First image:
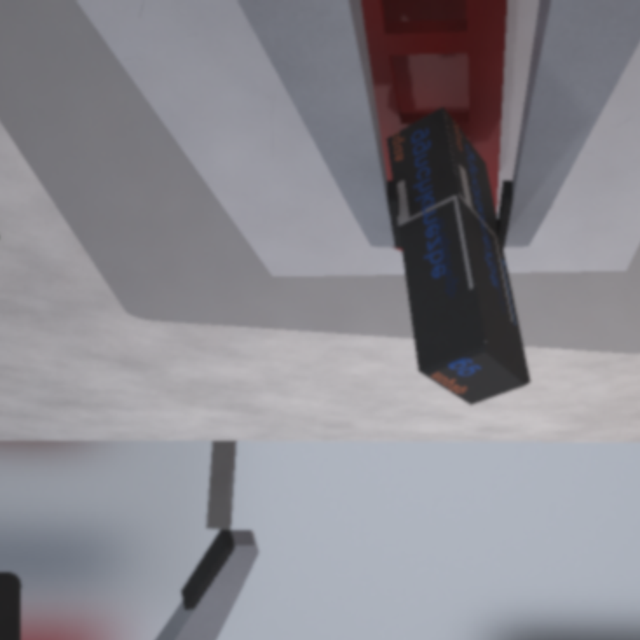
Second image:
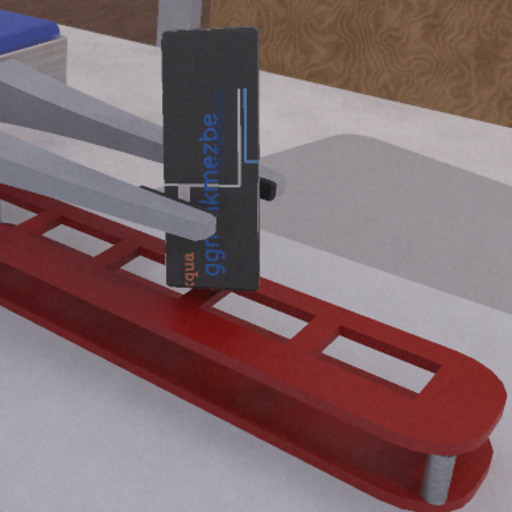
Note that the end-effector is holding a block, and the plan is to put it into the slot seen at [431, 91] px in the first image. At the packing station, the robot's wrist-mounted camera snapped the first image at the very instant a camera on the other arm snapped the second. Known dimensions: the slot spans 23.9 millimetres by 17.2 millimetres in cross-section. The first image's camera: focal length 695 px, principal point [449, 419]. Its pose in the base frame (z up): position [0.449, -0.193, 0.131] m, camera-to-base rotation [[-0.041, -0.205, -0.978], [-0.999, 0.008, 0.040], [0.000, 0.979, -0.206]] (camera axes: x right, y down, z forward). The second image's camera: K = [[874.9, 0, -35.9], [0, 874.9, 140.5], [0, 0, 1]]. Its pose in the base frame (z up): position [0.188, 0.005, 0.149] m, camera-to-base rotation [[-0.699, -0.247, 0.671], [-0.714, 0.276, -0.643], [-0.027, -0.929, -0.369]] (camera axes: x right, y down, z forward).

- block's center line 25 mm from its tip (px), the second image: [212, 189]
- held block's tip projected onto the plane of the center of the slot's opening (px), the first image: [437, 135]
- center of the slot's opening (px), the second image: [158, 271]
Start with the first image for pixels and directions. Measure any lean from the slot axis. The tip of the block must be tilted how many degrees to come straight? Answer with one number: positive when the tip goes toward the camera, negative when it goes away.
+11°
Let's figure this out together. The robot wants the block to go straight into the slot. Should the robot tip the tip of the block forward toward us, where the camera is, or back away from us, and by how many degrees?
Forward toward us, 11 degrees.
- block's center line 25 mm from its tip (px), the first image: [450, 226]
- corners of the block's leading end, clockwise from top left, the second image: [176, 271], [256, 275], [254, 291], [170, 287]
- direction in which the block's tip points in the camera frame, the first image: [-0.14, -0.91, 0.39]
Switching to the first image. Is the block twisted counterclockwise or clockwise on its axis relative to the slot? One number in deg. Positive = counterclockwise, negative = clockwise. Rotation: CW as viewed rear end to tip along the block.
26
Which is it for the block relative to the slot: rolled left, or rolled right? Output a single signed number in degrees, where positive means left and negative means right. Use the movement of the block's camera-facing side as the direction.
26
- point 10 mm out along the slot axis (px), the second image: [160, 239]
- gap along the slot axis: 3.6 mm
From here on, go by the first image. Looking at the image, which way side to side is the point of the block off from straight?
Left
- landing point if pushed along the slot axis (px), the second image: [212, 292]
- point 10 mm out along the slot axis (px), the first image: [431, 129]
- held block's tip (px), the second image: [213, 281]
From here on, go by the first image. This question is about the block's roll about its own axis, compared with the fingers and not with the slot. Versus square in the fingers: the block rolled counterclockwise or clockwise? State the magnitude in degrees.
29° counterclockwise
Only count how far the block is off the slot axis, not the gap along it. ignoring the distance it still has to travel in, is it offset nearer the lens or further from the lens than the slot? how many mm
further from the lens, 17.1 mm
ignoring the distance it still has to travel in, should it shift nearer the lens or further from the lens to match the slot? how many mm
nearer the lens, 17.1 mm
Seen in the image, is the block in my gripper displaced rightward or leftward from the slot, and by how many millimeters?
Rightward, 1.5 mm
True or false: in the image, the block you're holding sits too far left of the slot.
False
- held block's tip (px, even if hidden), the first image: [437, 148]
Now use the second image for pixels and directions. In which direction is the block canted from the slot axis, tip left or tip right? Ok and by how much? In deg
5° right
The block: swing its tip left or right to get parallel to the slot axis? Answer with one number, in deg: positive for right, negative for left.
-5
